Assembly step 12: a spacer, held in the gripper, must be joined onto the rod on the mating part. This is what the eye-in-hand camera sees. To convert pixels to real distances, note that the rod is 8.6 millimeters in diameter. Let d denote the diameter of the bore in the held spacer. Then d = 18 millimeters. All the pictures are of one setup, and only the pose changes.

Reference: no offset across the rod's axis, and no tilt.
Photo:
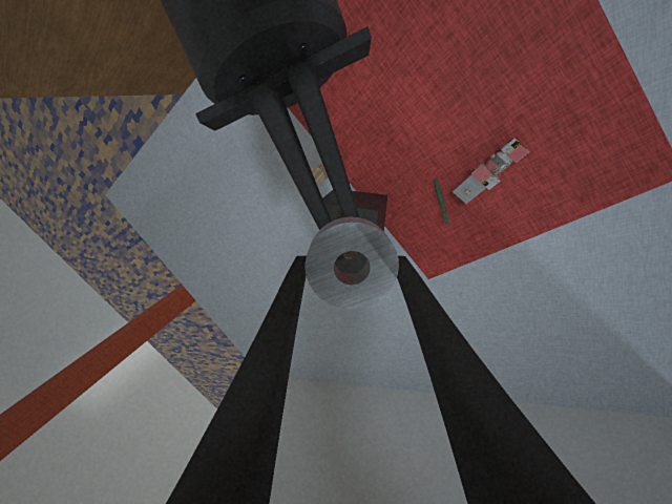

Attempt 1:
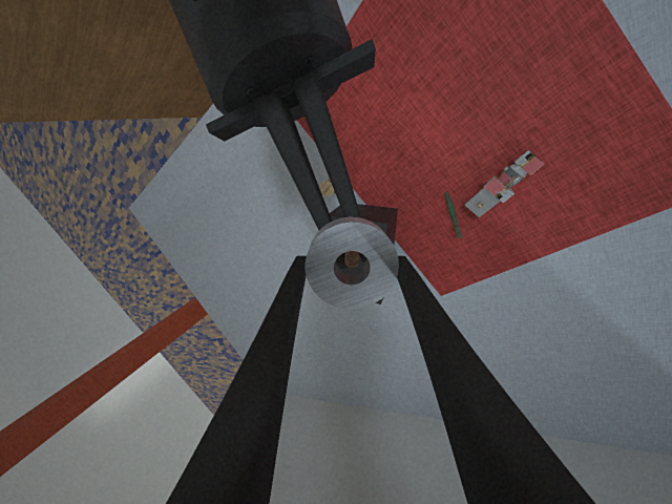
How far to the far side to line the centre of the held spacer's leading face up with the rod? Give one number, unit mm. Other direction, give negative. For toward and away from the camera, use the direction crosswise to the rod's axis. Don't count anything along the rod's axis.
+2.7
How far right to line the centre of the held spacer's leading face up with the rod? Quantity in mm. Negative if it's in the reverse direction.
+1.0
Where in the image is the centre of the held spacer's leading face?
[350, 258]
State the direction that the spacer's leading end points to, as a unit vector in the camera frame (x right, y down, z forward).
[0.00, -0.32, 0.95]
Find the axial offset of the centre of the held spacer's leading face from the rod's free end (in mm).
4.6 mm

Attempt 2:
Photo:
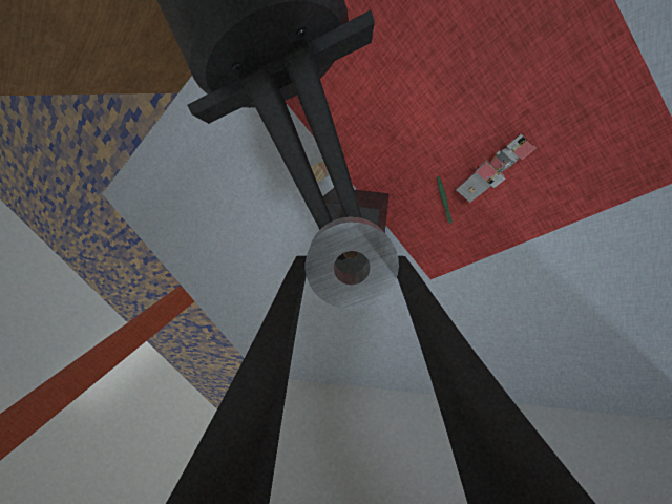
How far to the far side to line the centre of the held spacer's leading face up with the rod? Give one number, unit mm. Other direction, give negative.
-2.7
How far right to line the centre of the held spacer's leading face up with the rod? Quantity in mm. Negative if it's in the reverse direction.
+0.8
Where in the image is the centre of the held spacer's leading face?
[350, 258]
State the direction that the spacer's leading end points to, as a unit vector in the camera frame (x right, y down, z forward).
[0.00, -0.32, 0.95]
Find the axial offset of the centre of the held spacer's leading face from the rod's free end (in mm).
2.7 mm

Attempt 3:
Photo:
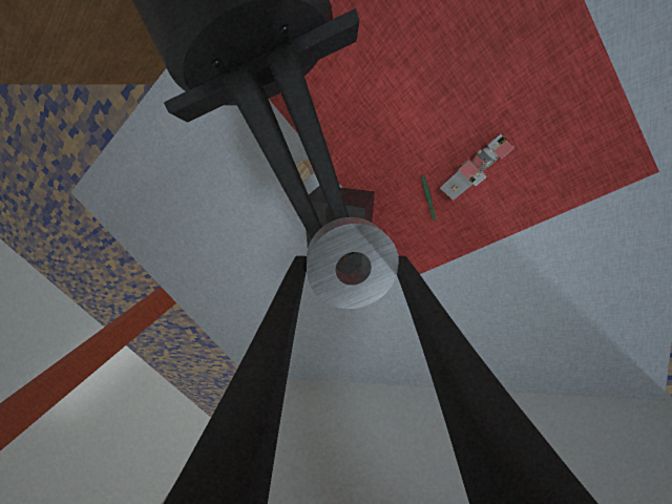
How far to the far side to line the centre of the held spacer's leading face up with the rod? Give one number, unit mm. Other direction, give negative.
-2.7
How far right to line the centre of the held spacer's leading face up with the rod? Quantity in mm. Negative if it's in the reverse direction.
-4.4
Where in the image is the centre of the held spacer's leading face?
[348, 258]
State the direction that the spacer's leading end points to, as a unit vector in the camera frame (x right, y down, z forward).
[-0.13, -0.35, 0.93]
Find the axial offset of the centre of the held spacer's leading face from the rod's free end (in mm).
1.7 mm

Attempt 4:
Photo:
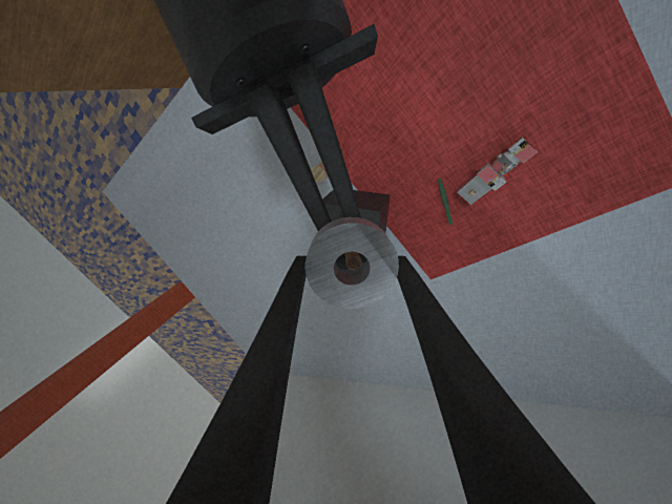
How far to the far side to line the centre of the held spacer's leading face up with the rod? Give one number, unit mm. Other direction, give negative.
+4.4
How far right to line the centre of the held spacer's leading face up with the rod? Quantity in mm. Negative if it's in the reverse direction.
+1.2
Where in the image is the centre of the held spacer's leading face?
[350, 258]
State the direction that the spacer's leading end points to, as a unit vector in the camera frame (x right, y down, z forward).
[0.01, -0.34, 0.94]
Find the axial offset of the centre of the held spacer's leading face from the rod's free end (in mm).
3.1 mm

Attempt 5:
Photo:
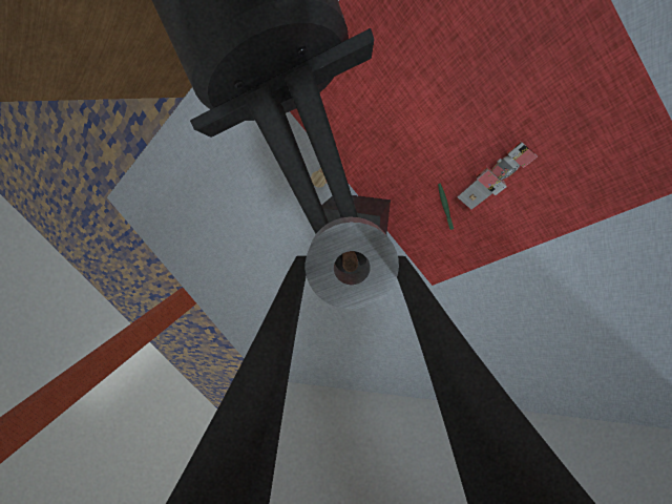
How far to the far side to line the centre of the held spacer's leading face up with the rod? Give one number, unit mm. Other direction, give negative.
+4.4
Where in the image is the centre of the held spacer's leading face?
[350, 258]
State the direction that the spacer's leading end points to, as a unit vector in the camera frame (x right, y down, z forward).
[0.00, -0.32, 0.95]
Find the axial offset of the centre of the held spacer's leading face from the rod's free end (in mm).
1.2 mm

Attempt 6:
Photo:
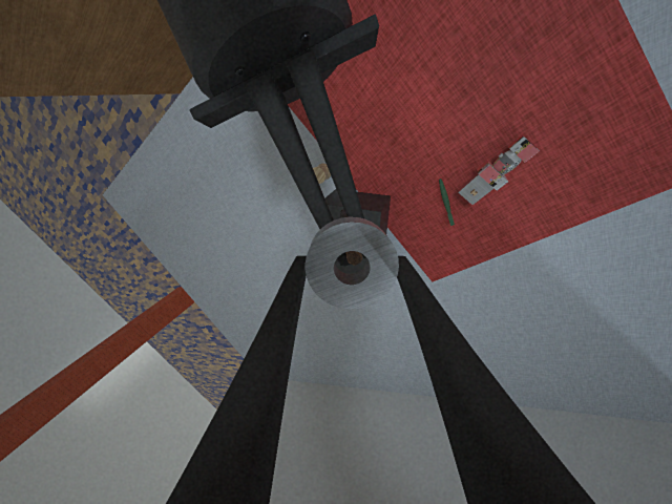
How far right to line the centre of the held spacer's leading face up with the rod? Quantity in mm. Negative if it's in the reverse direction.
+2.3
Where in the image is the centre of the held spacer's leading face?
[350, 258]
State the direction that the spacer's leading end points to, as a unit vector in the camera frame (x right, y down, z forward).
[0.00, -0.32, 0.95]
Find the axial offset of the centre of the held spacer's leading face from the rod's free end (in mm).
0.2 mm

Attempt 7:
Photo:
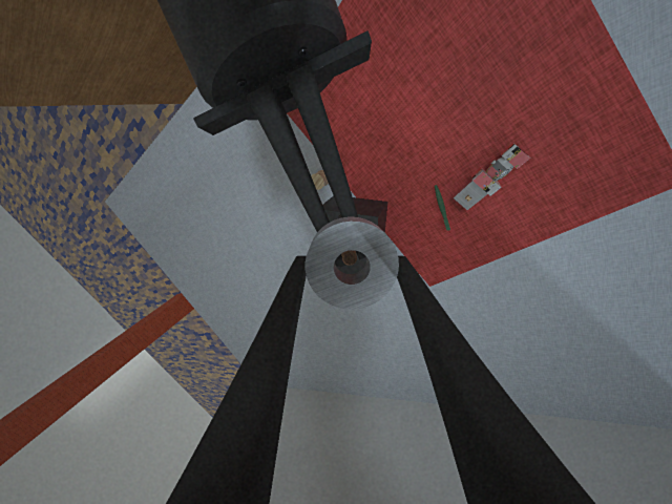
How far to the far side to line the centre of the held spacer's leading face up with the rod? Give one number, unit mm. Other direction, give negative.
+1.7
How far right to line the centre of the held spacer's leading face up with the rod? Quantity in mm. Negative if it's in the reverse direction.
-0.3
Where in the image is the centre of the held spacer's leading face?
[350, 258]
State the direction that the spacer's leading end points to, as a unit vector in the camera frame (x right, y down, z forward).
[0.00, -0.29, 0.96]
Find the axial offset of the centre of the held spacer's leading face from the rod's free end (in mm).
4.9 mm
